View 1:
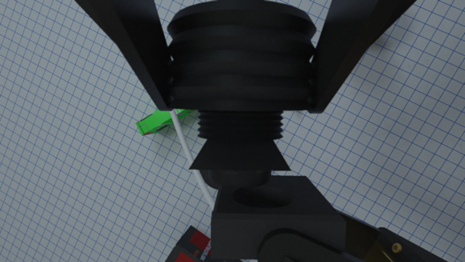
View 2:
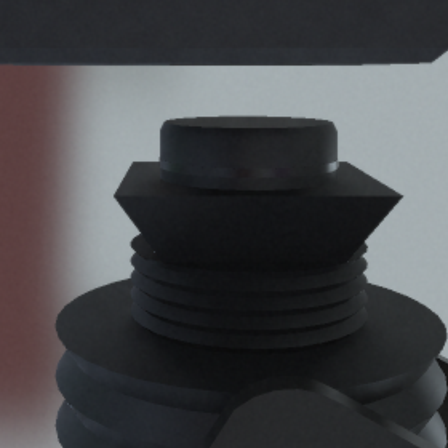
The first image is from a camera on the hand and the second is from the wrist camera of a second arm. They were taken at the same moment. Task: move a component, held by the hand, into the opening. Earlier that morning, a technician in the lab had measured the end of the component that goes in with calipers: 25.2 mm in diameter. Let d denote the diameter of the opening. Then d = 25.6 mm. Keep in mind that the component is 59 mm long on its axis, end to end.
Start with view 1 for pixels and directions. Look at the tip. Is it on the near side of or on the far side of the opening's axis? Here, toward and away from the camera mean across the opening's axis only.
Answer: near side
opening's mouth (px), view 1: (262, 195)
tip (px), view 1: (239, 177)
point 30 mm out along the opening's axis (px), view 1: (264, 123)
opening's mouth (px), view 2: (236, 64)
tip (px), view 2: (247, 121)
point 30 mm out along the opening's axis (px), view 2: (235, 293)
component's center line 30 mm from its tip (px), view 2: (247, 329)
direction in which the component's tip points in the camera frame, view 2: [0.00, -1.00, -0.02]
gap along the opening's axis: 8.0 mm
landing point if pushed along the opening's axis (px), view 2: (248, 65)
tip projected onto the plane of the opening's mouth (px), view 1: (239, 197)
